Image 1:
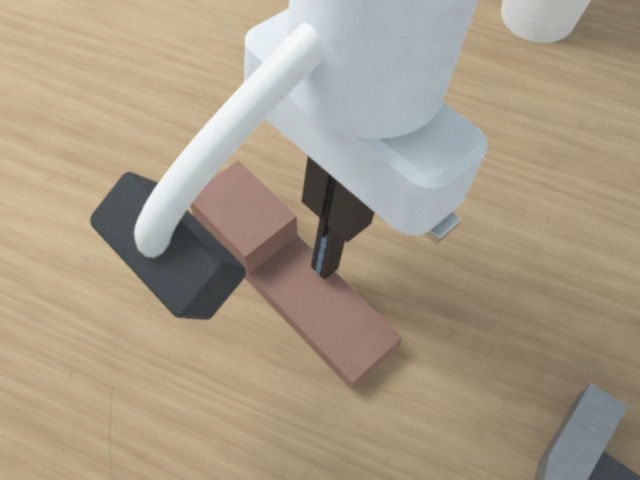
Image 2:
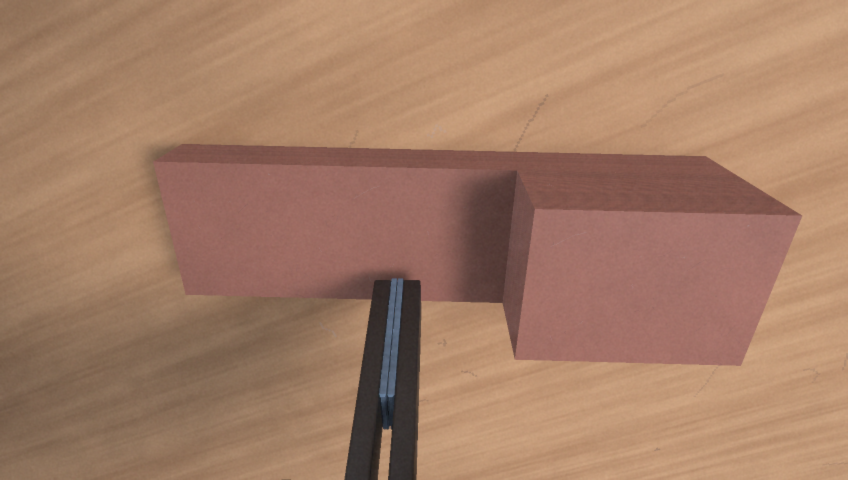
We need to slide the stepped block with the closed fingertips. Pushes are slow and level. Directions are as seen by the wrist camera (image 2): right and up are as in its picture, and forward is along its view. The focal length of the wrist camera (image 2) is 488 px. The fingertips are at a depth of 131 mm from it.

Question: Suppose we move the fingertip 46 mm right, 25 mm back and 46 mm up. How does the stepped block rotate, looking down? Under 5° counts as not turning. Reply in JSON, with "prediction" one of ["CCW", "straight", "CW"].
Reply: {"prediction": "CW"}

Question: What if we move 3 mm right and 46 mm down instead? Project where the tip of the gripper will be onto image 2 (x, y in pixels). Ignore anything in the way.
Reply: (408, 466)

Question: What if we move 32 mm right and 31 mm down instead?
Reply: (515, 409)

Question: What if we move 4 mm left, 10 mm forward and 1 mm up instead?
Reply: (386, 287)
